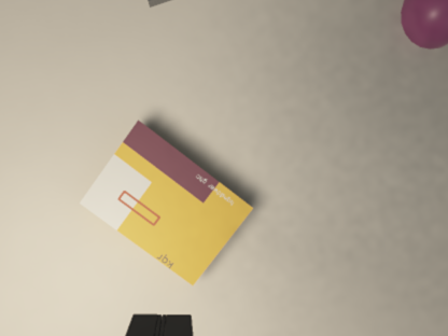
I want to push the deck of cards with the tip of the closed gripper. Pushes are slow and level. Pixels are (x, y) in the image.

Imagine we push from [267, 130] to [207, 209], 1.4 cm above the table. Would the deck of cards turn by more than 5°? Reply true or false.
true
